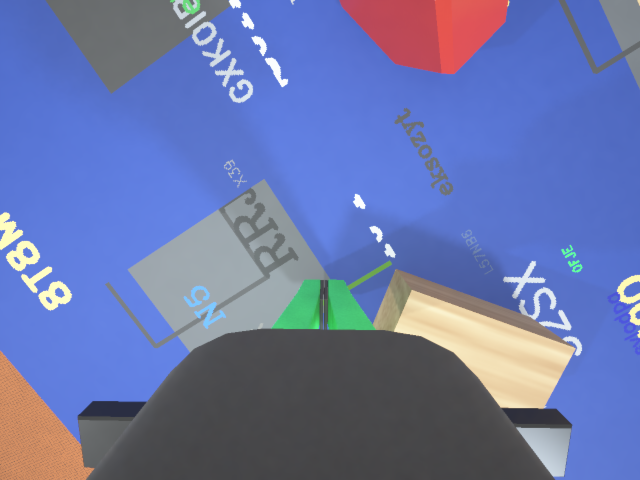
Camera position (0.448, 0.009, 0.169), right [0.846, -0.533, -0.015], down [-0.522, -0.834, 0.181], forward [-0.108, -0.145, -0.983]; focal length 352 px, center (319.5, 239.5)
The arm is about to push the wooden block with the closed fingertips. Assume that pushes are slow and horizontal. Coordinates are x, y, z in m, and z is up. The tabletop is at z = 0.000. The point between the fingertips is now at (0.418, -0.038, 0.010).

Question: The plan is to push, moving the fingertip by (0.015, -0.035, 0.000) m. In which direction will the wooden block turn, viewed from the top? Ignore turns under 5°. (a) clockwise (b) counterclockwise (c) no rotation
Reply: b
